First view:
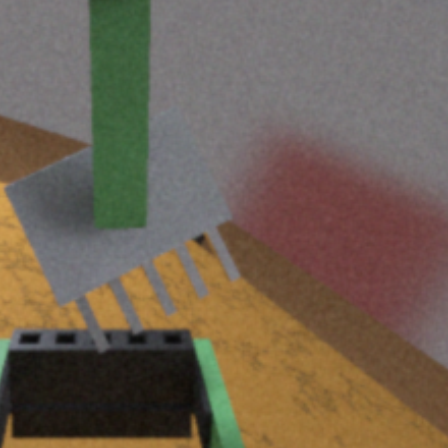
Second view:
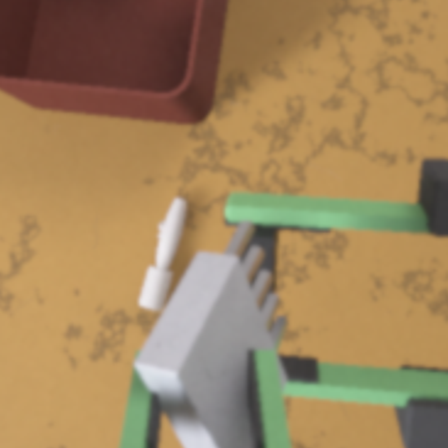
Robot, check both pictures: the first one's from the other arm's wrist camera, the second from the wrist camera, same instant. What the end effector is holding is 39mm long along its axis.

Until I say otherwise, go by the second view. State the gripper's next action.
Tilt the held component's back end 11° to the right and 29° toward the viewer, pivoting on its leading end. Twist it 12° clockwise, as seen from its back end. Move the held component 1.4 mm to the left and 15.1 mm away from the viewer. Then push it straight in.

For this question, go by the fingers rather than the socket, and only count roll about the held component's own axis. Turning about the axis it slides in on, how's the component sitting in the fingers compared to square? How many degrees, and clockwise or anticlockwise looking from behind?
19 degrees anticlockwise

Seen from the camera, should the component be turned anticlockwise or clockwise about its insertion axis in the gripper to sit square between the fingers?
Clockwise
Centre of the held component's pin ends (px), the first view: (170, 313)
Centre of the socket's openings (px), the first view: (101, 338)
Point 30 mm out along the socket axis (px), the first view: (101, 209)
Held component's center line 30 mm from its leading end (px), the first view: (109, 187)
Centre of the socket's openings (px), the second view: (252, 313)
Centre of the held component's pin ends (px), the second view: (266, 274)
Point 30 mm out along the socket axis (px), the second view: (236, 388)
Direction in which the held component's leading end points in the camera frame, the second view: [0.41, -0.62, 0.67]
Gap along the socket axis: 8.0 mm
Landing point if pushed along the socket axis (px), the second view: (269, 259)
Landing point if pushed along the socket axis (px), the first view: (169, 346)

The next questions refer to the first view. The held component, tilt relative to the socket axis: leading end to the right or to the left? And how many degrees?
Right, 27°
